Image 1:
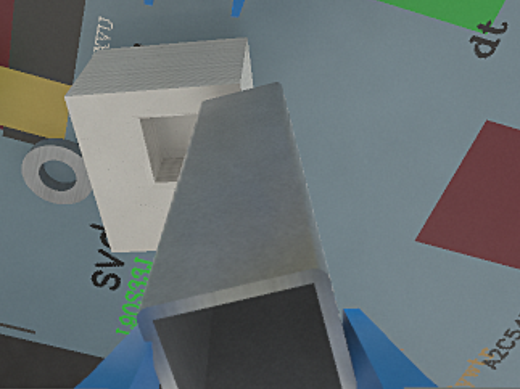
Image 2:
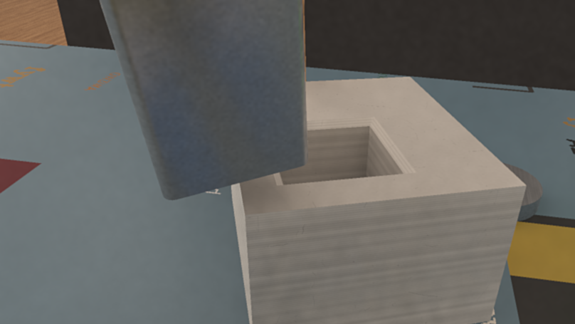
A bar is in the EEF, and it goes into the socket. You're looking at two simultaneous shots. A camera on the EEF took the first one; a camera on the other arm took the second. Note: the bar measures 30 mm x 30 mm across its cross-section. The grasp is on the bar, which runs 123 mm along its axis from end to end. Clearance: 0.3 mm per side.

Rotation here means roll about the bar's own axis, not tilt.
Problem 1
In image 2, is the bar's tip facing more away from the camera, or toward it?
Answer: Away
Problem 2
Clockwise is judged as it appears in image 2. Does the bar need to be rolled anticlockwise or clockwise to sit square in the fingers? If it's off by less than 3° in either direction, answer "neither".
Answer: Clockwise
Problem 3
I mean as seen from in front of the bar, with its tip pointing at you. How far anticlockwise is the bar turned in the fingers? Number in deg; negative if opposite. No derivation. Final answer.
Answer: -14
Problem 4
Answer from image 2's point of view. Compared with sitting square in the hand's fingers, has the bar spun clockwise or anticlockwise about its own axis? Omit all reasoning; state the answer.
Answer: Anticlockwise
